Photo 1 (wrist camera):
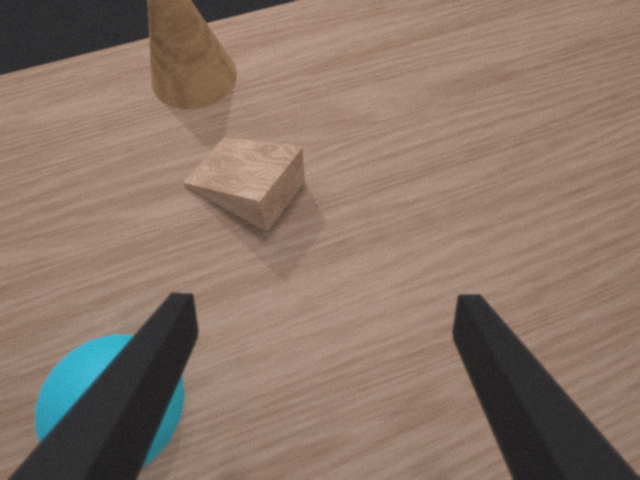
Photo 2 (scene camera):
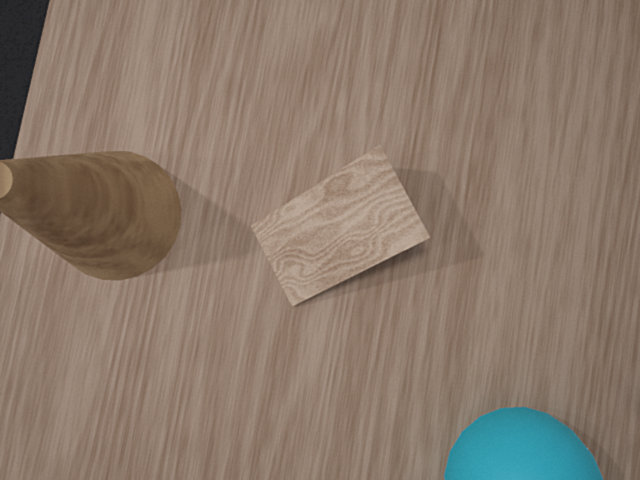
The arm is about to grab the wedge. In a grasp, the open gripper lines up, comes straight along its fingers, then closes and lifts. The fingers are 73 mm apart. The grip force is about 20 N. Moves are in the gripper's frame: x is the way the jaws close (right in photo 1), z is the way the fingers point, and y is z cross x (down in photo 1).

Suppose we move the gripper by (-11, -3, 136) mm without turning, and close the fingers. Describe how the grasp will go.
A finger hits the wedge on the way in.
